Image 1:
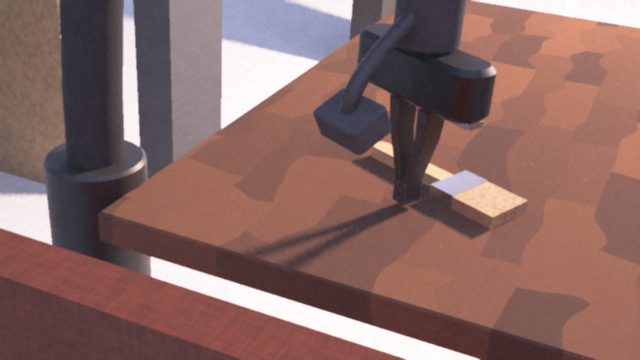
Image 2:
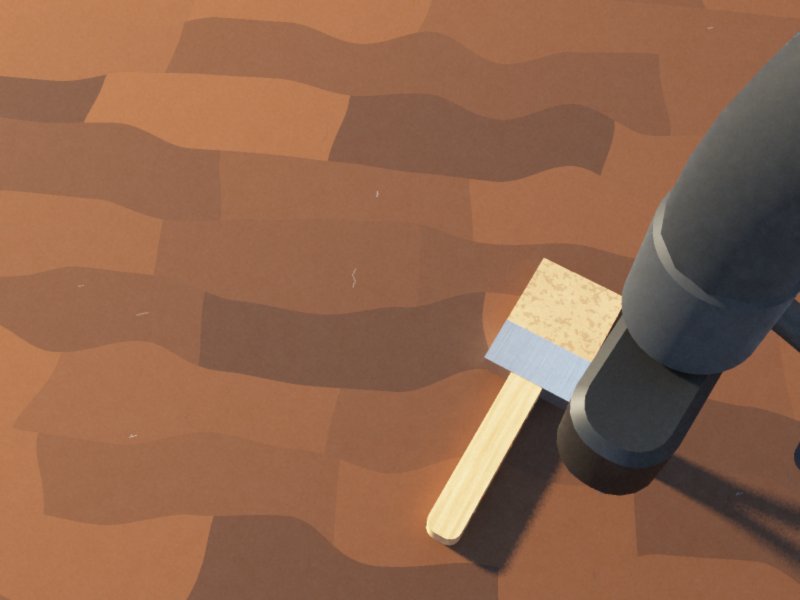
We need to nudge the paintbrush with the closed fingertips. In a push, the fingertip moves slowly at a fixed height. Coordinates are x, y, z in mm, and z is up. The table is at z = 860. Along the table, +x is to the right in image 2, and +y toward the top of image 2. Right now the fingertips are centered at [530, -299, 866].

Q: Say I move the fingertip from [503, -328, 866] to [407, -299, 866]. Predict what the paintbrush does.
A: It slides, and turns clockwise by about 40° (seen from above).
